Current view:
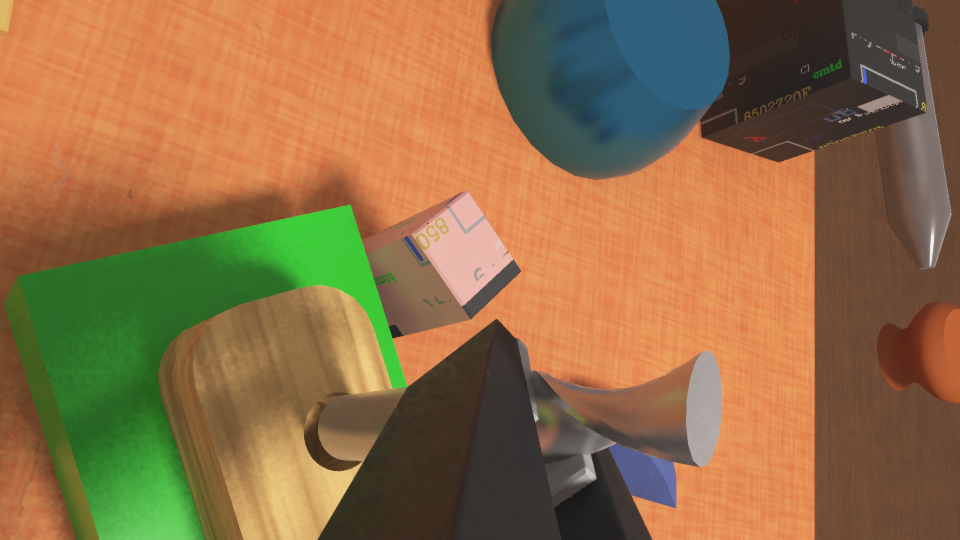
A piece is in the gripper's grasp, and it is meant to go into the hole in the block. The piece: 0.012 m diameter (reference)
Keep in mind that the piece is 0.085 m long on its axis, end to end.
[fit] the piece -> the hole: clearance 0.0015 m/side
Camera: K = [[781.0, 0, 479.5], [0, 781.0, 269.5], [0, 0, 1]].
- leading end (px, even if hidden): (345, 427)
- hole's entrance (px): (340, 431)
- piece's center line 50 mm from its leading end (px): (502, 418)
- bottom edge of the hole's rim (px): (341, 471)
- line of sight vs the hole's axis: 24.8°
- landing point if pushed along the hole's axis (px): (334, 428)
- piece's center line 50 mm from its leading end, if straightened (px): (502, 418)
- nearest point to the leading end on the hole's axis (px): (351, 430)
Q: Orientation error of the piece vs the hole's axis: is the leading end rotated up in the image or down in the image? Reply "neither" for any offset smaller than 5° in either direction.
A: neither
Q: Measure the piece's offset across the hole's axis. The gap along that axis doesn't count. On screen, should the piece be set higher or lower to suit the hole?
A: lower
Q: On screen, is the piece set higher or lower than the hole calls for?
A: higher
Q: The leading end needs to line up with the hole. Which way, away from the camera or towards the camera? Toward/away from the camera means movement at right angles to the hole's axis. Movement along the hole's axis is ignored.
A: away
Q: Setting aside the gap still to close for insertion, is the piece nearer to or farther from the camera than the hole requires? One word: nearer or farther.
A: nearer
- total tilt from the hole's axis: 0.0°
